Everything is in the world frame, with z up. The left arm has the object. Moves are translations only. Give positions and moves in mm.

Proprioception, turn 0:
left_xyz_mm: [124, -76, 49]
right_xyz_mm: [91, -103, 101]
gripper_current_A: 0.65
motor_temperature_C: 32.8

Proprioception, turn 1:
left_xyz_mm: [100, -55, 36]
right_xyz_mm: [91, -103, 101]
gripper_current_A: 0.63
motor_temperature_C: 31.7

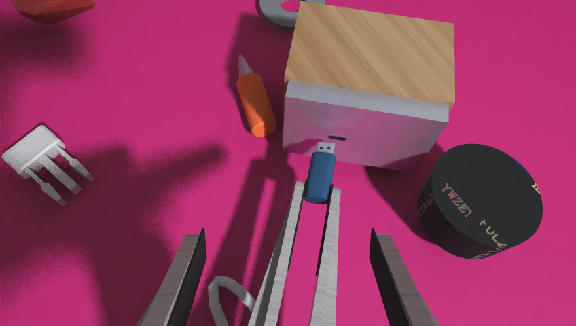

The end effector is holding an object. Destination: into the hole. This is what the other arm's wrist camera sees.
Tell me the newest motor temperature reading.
31.7 C
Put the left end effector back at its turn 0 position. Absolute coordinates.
[124, -76, 49]
